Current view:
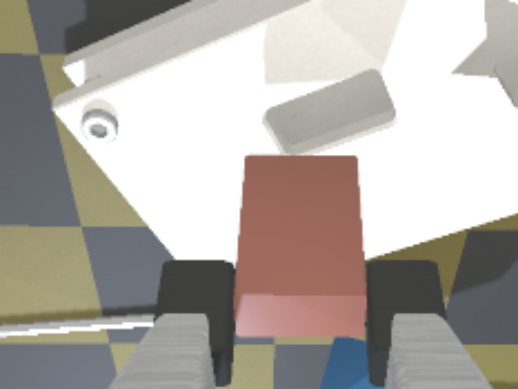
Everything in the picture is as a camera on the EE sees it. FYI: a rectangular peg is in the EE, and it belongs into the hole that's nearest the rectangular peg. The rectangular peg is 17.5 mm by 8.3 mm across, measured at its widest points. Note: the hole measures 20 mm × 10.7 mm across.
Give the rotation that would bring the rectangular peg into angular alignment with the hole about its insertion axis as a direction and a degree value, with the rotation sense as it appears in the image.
anticlockwise 23 deg
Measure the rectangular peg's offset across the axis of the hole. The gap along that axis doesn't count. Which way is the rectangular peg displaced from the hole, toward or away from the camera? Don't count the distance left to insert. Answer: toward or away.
away
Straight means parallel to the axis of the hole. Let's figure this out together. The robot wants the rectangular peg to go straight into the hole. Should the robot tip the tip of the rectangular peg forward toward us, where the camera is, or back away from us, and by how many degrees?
Forward toward us, 3 degrees.
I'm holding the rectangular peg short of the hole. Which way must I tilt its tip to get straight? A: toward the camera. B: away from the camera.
A
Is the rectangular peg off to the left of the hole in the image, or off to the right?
It's off to the left.
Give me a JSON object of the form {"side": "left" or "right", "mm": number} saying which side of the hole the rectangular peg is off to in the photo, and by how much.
{"side": "left", "mm": 5.4}
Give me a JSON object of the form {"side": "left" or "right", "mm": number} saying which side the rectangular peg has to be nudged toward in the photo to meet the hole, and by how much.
{"side": "right", "mm": 5.4}
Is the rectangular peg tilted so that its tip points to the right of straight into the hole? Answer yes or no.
yes
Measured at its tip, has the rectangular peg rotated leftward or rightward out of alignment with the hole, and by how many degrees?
Rightward, 2°
